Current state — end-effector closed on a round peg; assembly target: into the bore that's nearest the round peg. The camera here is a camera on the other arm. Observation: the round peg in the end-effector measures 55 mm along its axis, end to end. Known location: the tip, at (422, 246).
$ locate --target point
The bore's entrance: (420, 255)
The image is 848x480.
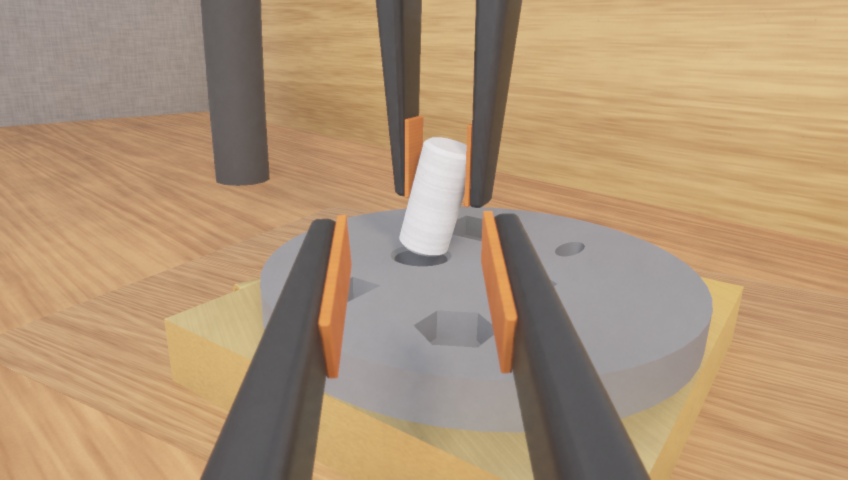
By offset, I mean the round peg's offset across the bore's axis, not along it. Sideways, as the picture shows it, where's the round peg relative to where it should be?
Too far right
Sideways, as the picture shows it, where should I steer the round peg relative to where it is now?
Further left
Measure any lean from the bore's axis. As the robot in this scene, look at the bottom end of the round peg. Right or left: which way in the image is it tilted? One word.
left
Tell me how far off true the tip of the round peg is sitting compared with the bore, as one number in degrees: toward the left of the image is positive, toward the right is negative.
13°
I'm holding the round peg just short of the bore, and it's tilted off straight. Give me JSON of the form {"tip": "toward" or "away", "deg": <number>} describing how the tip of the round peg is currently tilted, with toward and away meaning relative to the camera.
{"tip": "away", "deg": 7}
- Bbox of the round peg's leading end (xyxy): [402, 235, 443, 256]
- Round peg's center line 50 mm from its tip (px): (448, 155)
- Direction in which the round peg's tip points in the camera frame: [-0.24, 0.87, 0.43]
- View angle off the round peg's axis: 65°
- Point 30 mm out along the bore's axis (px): (422, 199)
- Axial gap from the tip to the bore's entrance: 6 mm
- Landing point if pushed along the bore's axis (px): (422, 256)
